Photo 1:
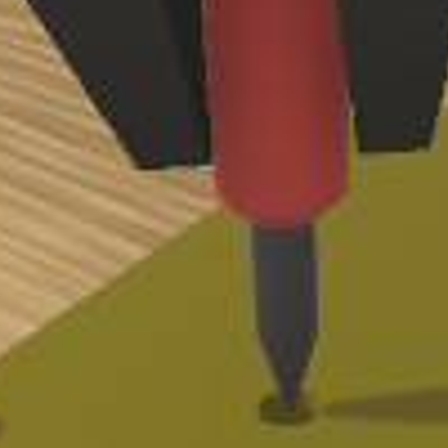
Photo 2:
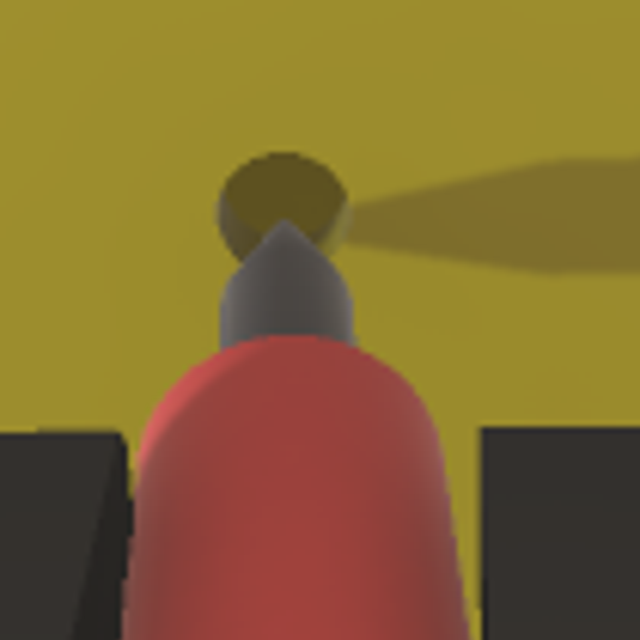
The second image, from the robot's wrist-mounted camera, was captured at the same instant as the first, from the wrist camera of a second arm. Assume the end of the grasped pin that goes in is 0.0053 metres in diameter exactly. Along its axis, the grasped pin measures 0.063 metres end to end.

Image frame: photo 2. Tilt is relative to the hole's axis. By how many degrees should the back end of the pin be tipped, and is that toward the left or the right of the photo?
2°, toward the left.
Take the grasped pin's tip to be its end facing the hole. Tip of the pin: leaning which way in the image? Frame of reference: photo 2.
Left
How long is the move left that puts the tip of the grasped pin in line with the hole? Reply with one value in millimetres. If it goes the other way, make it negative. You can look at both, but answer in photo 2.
0.1
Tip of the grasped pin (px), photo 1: (290,409)
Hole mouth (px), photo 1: (290,407)
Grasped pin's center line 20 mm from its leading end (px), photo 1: (282,198)
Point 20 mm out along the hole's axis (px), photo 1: (273,197)
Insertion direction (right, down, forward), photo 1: [0.09, 0.83, 0.55]
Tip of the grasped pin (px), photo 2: (284,228)
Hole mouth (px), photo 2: (283,214)
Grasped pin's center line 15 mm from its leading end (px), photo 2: (288,392)
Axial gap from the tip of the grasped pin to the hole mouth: 0.2 mm
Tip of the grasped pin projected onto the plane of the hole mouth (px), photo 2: (284,227)
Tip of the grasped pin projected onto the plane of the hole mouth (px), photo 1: (290,410)
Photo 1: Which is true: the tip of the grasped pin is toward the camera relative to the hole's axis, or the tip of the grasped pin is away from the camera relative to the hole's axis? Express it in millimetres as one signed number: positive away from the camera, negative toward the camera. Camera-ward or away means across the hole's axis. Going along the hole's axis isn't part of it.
-0.6
